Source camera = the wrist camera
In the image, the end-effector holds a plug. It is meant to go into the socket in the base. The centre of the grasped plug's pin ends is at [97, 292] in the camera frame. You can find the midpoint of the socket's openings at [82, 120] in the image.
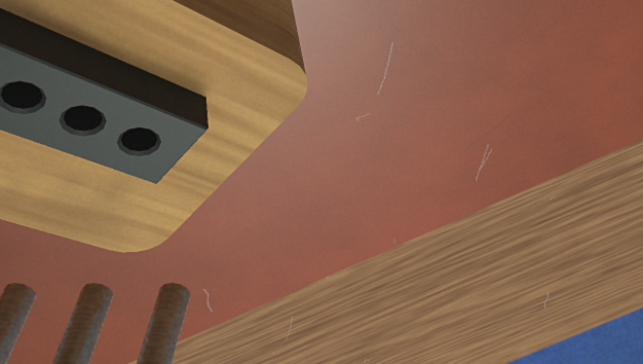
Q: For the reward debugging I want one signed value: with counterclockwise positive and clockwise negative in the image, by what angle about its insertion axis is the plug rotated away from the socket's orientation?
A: 43°
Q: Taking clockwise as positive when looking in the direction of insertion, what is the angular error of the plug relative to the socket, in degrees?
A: -43°
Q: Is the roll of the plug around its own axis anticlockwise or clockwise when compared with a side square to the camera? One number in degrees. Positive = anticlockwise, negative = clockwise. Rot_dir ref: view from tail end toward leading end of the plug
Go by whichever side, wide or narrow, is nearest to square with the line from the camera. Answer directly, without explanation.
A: +26
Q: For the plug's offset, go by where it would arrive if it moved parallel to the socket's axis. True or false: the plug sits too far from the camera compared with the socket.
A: False
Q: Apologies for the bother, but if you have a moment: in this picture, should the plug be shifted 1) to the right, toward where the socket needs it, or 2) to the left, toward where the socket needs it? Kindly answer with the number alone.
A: 2
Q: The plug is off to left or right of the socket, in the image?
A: Right
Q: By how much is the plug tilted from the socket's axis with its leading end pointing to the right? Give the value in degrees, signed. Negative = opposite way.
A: +15
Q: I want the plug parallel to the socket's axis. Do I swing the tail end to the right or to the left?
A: right
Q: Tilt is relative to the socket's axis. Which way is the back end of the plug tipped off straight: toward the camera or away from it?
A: The back end is tipped toward the camera.
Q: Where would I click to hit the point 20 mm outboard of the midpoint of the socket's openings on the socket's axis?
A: [77, 199]
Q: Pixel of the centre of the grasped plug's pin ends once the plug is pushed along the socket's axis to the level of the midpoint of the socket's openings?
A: [105, 93]
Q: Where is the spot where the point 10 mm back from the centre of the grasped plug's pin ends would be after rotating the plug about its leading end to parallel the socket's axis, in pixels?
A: [95, 349]
